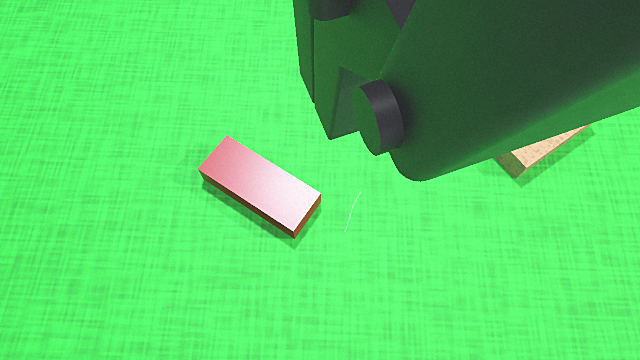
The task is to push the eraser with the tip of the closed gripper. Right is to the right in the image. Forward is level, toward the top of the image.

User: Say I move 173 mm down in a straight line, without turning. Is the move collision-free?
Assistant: No
